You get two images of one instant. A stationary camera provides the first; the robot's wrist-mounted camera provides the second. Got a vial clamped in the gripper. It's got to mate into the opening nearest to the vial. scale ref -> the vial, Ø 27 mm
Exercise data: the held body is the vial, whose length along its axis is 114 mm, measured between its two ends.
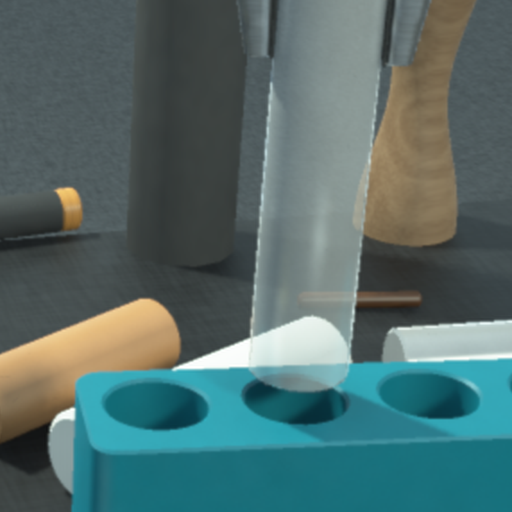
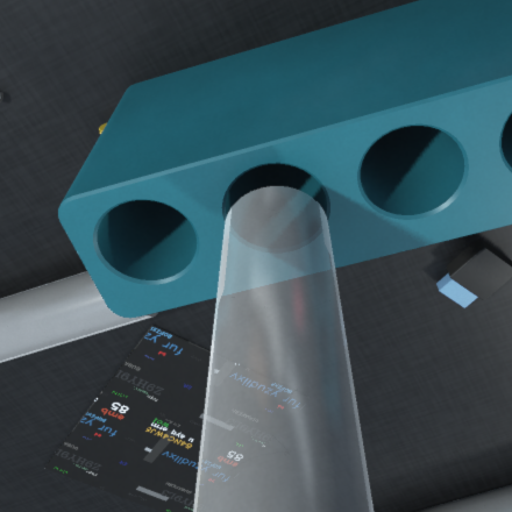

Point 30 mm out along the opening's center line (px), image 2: x=277, y=287
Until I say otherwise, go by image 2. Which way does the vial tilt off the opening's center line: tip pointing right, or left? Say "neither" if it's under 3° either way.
neither
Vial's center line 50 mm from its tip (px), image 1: x=313, y=199
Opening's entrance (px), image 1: x=295, y=398
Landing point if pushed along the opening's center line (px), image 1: x=295, y=398
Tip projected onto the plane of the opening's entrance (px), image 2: x=276, y=209
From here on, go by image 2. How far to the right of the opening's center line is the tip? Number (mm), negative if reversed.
-0.1
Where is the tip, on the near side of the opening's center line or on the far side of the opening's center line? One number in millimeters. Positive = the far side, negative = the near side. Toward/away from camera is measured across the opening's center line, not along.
-0.1
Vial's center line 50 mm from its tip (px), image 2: x=280, y=397
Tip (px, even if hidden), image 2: x=276, y=227
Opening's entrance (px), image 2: x=276, y=209
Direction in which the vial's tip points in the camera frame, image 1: [-0.07, 0.88, 0.46]
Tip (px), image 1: x=297, y=371
